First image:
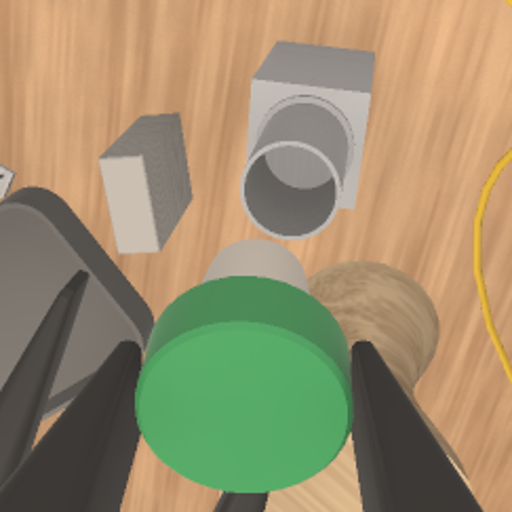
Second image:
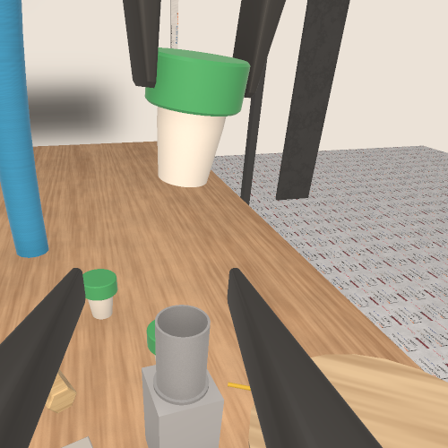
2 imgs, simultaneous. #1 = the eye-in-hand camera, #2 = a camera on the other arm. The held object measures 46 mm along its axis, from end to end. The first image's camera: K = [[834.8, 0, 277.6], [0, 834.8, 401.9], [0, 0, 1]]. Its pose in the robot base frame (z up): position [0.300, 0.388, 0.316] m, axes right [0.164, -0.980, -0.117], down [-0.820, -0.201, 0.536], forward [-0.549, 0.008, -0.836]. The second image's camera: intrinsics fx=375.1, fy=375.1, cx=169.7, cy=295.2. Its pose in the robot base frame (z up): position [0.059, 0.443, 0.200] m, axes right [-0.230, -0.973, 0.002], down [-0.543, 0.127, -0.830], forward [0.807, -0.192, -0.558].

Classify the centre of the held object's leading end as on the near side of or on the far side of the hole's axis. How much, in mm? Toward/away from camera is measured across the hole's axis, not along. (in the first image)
5.0 mm to the near side
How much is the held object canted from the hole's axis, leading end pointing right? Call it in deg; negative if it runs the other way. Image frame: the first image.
-6
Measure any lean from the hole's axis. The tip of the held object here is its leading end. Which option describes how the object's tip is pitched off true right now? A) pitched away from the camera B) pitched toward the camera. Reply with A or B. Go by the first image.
B
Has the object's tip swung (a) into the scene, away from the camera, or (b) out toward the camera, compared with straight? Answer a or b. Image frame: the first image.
b
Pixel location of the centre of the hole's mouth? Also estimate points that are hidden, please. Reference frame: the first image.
(290,192)
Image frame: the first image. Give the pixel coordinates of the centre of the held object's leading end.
(256,284)
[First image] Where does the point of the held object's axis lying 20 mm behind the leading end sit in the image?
(251,334)
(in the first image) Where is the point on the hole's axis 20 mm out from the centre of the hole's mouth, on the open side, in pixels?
(282,215)
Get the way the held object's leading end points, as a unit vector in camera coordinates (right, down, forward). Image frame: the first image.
[0.03, -0.61, 0.79]
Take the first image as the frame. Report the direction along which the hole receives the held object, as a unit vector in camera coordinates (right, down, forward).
[0.12, -0.54, 0.84]
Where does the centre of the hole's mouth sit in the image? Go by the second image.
(182,320)
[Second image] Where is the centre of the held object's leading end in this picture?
(182,177)
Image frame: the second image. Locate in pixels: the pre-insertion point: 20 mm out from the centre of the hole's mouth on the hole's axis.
(183,290)
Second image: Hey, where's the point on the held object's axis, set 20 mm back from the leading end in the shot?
(189,130)
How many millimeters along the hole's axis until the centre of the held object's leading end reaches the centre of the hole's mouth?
76.1 mm
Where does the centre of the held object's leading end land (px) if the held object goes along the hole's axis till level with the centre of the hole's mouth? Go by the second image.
(179,315)
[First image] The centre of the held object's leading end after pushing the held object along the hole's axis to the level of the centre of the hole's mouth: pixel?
(292,175)
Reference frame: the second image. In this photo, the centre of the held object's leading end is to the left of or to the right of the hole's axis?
Left
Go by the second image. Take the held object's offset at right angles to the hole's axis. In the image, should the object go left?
No
